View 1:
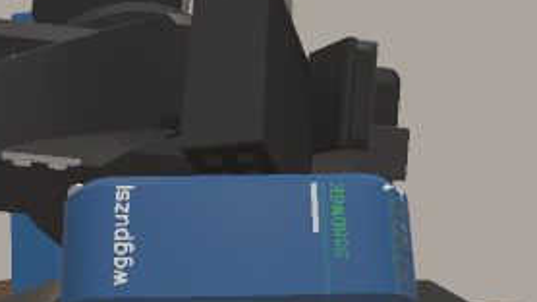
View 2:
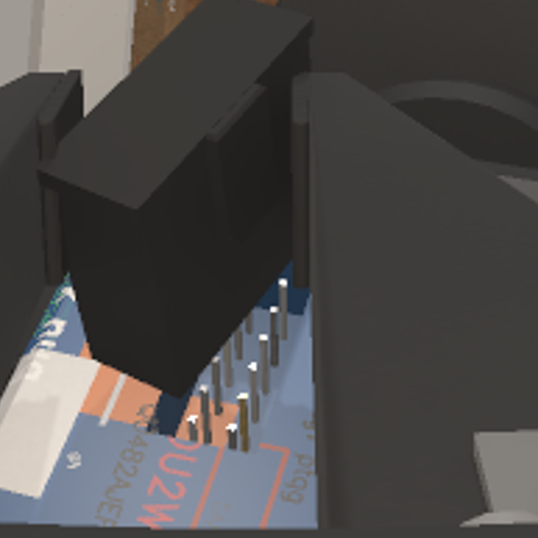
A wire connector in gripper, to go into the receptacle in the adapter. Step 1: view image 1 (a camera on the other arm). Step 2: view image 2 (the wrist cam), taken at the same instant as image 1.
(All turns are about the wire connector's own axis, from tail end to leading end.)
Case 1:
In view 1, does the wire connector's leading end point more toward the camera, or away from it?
toward
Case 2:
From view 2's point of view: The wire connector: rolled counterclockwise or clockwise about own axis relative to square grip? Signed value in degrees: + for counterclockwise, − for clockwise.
-31
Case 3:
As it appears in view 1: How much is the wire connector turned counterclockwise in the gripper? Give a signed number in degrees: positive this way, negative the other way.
+31
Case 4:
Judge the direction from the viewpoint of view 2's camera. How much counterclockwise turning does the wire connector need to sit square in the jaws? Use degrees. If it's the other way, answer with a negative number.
+31
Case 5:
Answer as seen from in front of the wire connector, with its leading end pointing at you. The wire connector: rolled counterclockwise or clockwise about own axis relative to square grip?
counterclockwise
